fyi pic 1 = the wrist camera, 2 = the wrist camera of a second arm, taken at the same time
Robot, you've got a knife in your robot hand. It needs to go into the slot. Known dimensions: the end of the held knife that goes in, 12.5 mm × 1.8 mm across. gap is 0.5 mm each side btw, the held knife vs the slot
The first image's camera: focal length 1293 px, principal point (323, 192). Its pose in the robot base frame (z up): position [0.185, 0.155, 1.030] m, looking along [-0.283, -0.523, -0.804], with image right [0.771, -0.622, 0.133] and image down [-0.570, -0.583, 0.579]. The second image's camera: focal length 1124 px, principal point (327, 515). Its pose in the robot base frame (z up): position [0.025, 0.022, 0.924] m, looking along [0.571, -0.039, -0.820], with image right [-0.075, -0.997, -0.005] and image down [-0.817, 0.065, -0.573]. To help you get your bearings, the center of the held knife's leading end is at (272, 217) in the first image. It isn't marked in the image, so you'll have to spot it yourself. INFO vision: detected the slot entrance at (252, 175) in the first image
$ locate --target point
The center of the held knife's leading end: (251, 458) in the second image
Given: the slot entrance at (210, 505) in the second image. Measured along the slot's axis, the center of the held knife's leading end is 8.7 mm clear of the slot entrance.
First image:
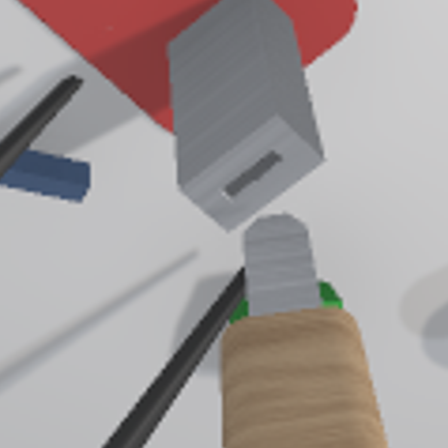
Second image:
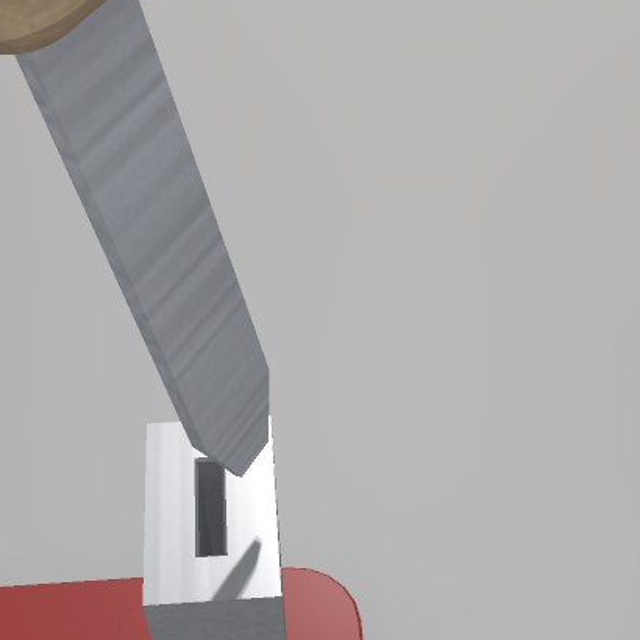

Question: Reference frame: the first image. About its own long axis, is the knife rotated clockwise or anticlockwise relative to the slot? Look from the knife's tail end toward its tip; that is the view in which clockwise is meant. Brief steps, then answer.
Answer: Across its tip, its midline runs from (258, 218) to (286, 215)
Matched to the slot, that would run from (262, 225) to (283, 208)
So it's rolled about 34° clockwise
So: Clockwise
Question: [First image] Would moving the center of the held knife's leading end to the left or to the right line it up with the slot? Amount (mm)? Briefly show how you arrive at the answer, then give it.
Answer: Tip at (272, 217), slot at (252, 175)
Gap along the axis ≈ 8.7 mm
Pushed straight in, it lands at (268, 191)
Its miss has a component of 13.6 px to the right
Scale that way ≈ 4.95 px/mm
Offset = 13.6 / 4.95 = 2.7 mm
So: 2.7 mm left
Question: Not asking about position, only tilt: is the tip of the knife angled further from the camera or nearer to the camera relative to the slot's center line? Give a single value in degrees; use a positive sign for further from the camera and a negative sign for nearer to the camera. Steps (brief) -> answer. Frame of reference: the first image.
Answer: Tip at (272, 217)
50 mm back along its center line: (289, 337)
If it were straight, that would be at (303, 395)
The difference has a component of 52.8 px nearer to the camera
At about 4.43 px/mm, that's 52.8 / 4.43 = 11.9 mm
Its tail end leans asin(11.9 / 50) = 14° that way, so its tip points further from the camera
So: 14
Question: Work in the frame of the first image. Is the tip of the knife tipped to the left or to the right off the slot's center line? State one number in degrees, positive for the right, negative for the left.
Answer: 1
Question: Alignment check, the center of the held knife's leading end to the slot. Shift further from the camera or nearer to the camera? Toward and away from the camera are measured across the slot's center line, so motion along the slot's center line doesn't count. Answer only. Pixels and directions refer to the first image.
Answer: Nearer
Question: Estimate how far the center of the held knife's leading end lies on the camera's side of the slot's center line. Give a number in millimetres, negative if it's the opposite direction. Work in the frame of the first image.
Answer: -4.6
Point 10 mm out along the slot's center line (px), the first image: (256, 204)
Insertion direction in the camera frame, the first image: [-0.13, -0.58, 0.80]
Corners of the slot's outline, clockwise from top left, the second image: (197, 460), (221, 458), (224, 553), (198, 554)
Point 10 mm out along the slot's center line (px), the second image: (202, 452)
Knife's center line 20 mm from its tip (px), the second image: (196, 320)
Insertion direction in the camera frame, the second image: [0.00, 0.57, 0.82]
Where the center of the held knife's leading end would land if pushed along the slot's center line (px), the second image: (256, 503)
